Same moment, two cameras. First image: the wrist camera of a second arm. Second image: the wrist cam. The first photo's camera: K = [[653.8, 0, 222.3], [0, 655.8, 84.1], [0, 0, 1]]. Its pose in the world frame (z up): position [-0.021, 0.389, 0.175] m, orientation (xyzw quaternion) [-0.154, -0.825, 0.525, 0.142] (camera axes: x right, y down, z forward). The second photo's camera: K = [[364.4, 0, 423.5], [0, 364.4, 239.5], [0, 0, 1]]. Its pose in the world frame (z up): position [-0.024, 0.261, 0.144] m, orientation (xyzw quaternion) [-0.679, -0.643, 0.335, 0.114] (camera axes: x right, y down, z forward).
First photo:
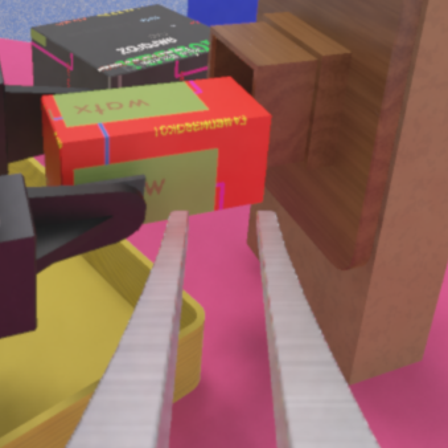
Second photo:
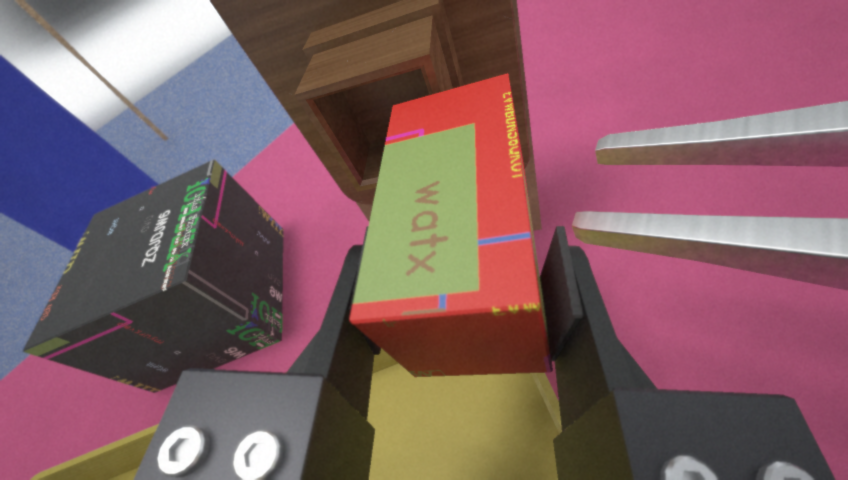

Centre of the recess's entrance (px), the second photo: (386, 135)
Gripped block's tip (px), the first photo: (246, 137)
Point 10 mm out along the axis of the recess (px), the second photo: (381, 162)
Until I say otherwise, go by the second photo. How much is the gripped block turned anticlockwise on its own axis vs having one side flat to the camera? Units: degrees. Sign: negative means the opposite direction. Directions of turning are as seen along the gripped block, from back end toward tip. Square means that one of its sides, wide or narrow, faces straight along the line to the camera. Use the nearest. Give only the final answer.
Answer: 14.6
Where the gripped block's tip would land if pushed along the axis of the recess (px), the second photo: (462, 130)
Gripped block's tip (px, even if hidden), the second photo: (462, 136)
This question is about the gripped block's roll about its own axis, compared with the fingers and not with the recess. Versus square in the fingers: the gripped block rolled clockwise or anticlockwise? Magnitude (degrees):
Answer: Anticlockwise, 14.5°
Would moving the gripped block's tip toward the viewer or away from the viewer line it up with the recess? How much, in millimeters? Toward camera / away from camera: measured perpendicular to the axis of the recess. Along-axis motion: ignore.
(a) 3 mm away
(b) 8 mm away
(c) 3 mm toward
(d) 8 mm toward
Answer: a
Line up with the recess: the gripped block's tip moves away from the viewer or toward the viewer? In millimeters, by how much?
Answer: Away, 3 mm
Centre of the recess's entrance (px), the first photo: (228, 95)
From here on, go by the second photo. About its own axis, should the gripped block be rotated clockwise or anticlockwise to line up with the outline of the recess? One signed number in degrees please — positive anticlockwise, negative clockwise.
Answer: -1.2
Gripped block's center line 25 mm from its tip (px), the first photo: (159, 149)
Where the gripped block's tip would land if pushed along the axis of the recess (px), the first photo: (254, 136)
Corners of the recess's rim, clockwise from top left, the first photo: (213, 37), (252, 71), (243, 157), (207, 116)
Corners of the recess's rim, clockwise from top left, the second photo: (311, 102), (420, 70), (451, 164), (361, 183)
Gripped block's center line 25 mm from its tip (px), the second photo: (462, 215)
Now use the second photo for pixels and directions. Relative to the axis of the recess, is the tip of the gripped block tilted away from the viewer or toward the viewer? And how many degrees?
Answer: Toward, 0.4°
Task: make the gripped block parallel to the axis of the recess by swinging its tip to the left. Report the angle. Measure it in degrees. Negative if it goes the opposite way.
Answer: 0.9
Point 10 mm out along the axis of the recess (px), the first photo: (196, 99)
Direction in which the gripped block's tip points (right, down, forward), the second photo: [0.07, -0.80, 0.60]
